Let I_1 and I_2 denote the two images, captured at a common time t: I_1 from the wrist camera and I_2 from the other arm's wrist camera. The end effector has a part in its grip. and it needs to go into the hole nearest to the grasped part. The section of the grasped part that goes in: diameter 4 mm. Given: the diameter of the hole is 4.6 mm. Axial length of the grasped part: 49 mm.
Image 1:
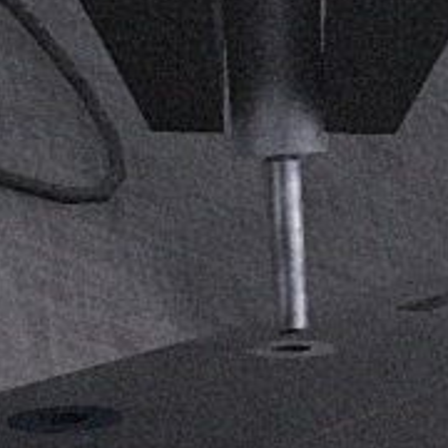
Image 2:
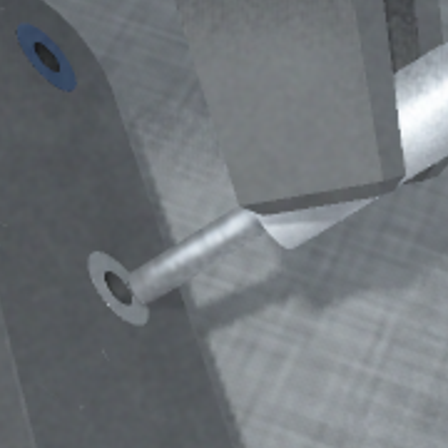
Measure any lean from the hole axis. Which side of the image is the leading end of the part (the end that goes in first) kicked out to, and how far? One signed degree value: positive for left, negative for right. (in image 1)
-3°

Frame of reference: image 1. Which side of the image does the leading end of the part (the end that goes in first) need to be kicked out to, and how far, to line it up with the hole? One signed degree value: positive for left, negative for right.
3°

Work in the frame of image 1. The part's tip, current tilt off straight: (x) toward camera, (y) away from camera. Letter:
x

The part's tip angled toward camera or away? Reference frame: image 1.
toward

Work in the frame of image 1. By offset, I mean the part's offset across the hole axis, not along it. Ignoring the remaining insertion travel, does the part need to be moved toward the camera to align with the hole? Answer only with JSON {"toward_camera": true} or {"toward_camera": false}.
{"toward_camera": true}

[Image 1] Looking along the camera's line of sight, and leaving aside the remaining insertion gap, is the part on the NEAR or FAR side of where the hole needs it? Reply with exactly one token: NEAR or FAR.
FAR

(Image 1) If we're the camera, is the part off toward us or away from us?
away from us
